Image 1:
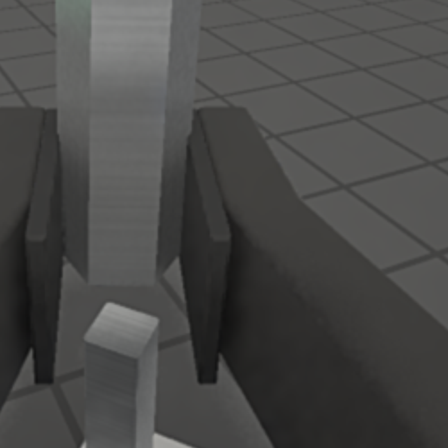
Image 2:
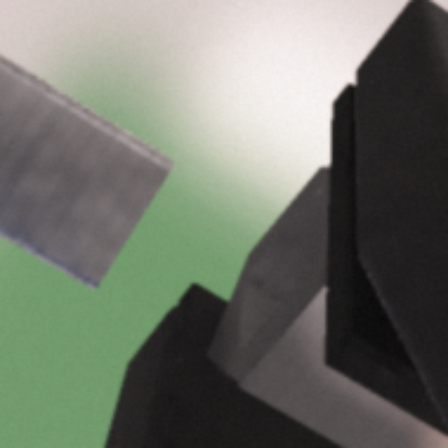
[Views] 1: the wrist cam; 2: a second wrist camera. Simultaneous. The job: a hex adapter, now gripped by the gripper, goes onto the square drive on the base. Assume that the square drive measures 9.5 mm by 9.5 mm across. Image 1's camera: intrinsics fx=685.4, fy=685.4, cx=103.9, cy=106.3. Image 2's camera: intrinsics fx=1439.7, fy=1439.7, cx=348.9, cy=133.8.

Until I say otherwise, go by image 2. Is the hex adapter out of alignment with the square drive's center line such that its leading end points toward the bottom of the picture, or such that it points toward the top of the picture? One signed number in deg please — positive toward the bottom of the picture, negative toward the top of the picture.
0
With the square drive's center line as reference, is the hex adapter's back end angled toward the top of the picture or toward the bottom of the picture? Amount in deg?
0°
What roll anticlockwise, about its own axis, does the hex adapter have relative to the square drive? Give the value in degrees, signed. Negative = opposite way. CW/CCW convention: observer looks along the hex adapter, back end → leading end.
25
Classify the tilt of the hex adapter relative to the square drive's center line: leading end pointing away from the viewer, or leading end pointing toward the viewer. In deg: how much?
Toward, 1°
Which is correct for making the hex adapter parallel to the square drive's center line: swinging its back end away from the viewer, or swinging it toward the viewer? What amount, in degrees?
Toward, 1°
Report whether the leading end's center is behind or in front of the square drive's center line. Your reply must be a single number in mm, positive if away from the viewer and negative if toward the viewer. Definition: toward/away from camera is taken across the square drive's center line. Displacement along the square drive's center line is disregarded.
4
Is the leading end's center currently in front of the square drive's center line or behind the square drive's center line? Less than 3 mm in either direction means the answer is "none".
Behind
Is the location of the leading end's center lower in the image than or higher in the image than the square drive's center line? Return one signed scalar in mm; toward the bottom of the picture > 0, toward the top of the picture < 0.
-2
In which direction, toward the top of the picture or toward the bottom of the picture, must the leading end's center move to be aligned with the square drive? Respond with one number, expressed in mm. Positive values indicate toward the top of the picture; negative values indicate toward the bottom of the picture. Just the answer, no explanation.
-2
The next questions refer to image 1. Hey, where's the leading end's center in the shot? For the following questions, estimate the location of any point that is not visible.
(120, 252)
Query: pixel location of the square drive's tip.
(121, 329)
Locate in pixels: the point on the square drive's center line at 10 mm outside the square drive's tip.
(122, 279)
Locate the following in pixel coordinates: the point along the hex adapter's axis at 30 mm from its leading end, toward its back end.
(126, 77)
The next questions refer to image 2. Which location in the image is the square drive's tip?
(127, 217)
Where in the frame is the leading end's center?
(280, 267)
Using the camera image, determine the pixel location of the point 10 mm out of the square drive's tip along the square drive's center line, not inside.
(253, 291)
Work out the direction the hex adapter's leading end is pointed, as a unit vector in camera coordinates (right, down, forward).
[-0.80, -0.53, -0.28]
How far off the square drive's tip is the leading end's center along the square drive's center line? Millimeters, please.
12 mm
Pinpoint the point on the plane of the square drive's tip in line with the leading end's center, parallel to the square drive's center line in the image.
(139, 181)
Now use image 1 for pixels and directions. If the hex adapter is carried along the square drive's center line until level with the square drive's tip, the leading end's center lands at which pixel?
(119, 309)
